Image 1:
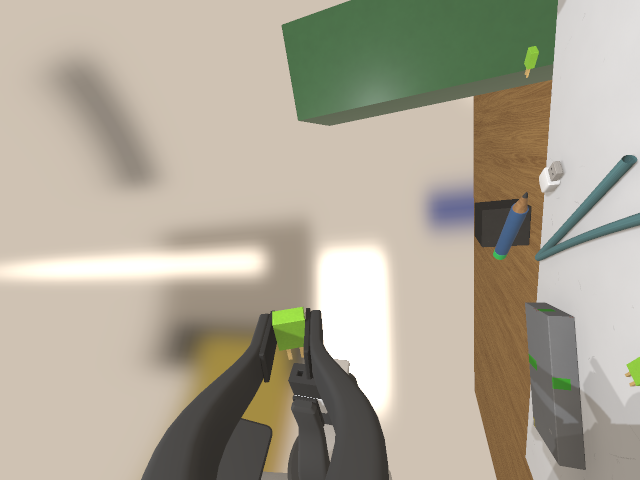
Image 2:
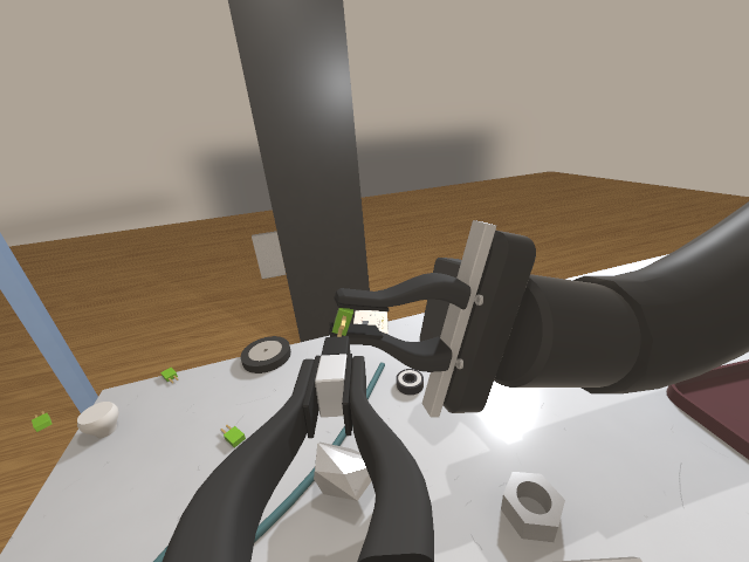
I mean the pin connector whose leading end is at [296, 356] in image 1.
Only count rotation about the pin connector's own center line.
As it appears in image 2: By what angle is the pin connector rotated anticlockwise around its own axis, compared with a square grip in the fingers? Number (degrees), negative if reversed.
-7
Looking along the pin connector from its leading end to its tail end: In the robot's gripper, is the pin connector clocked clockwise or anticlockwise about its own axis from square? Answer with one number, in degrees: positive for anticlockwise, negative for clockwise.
-7
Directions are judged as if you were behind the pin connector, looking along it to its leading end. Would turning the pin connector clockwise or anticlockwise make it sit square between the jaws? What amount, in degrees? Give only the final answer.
7° clockwise
